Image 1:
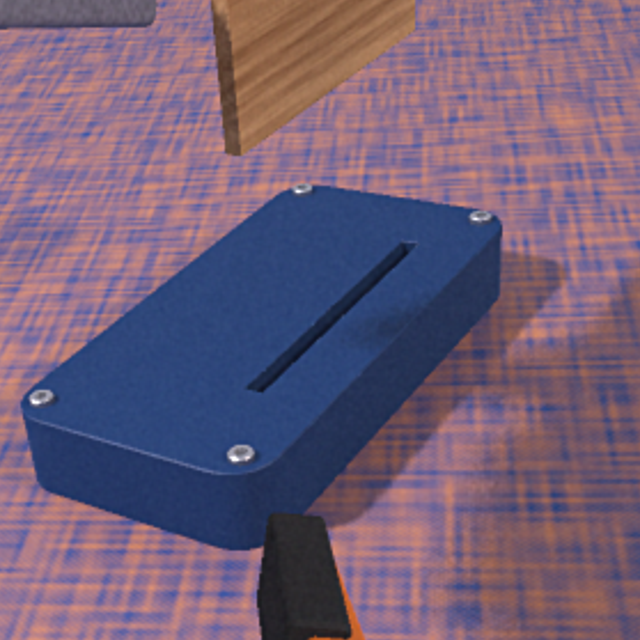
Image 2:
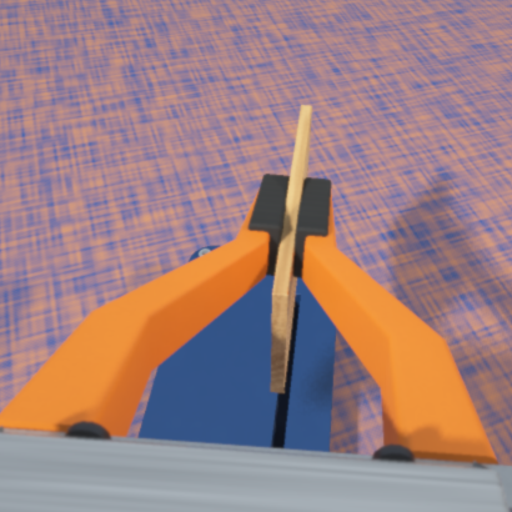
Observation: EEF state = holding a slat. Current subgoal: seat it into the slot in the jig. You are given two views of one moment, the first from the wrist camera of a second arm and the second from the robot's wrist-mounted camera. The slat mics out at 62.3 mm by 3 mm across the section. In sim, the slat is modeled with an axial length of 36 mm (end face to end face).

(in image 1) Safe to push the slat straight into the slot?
Yes. It's lined up and straight, so push it straight in.
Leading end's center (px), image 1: x=328, y=87
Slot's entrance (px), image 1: x=338, y=310
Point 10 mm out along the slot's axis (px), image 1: x=335, y=264
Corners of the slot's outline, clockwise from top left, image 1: x=244, y=388, x=402, y=240, x=418, y=243, x=262, y=392
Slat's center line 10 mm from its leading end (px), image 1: x=325, y=30
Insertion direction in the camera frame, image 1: [0.12, 0.80, 0.59]
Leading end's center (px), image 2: x=290, y=285
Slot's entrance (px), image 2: x=286, y=375
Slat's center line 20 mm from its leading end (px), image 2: x=293, y=233
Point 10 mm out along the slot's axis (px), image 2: x=286, y=357
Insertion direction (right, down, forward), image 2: [-0.09, 0.74, 0.67]
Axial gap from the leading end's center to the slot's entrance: 44.0 mm
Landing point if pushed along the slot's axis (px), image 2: x=286, y=374
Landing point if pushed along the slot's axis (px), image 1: x=338, y=310
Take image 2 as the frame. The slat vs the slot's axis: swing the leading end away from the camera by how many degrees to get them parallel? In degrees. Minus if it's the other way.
0.1
